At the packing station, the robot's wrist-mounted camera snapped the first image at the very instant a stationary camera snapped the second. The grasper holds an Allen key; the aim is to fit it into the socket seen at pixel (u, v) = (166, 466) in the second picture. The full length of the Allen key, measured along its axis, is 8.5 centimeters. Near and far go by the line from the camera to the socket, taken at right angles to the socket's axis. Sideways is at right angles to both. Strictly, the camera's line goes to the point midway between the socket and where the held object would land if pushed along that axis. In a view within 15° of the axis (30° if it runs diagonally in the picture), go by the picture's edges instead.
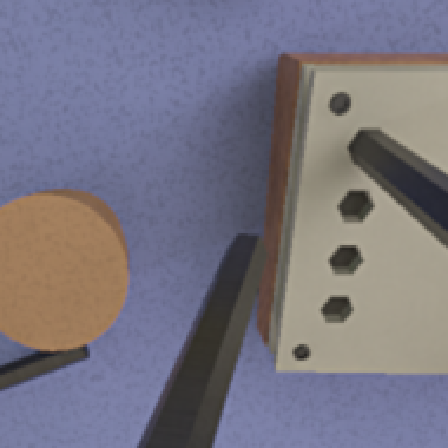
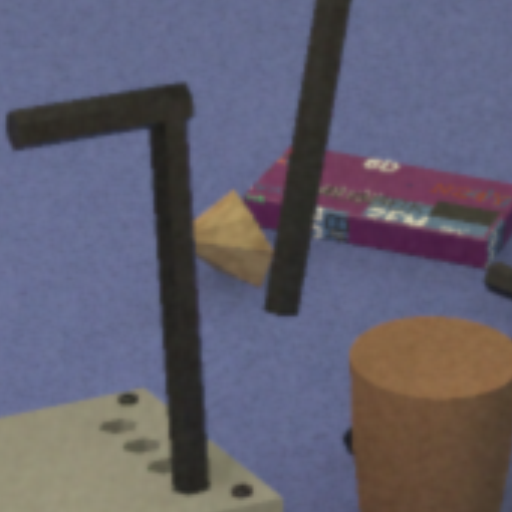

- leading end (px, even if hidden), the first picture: x=247, y=251
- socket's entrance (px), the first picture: x=355, y=206
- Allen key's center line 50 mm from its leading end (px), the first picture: x=188, y=411
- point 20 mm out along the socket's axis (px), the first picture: x=384, y=238
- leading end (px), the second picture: x=281, y=312
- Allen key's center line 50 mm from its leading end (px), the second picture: x=324, y=52
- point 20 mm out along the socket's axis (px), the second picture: x=159, y=365
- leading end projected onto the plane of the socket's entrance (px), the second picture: x=287, y=437
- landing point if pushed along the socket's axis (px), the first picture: x=233, y=208

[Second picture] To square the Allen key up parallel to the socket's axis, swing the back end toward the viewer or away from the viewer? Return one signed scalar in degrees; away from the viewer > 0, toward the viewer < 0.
-5.8

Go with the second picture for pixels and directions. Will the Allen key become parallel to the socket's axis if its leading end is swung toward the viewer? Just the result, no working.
no

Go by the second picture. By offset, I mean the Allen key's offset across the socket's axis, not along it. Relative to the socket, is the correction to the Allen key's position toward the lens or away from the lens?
Toward the lens

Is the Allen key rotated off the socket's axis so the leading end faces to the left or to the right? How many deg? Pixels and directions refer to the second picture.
left, 12.4°
